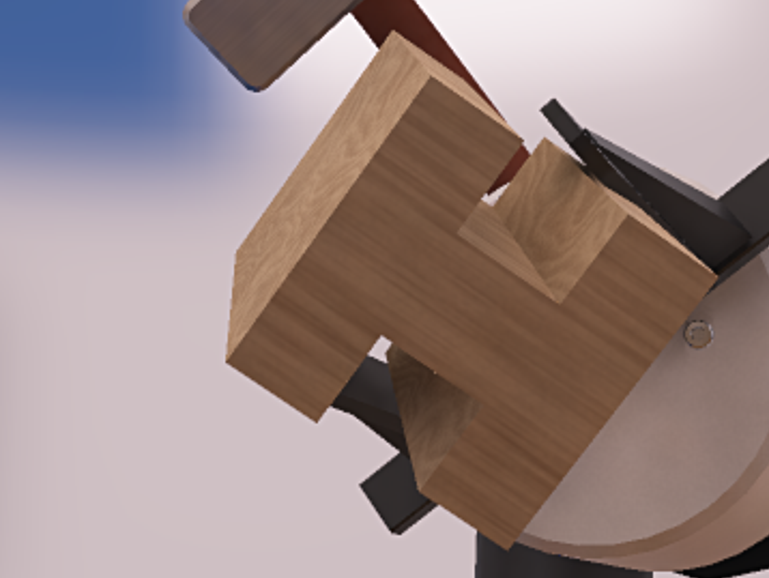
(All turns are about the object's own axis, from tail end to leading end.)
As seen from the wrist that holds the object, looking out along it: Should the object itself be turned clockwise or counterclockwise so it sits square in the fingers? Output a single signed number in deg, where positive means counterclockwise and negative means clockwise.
14
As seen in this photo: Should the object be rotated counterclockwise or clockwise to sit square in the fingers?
Clockwise
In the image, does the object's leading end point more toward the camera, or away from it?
Toward
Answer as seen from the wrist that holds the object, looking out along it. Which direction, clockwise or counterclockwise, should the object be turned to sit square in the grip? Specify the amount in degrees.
14 degrees counterclockwise
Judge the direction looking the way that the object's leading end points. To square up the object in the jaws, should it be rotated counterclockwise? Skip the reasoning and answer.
Yes
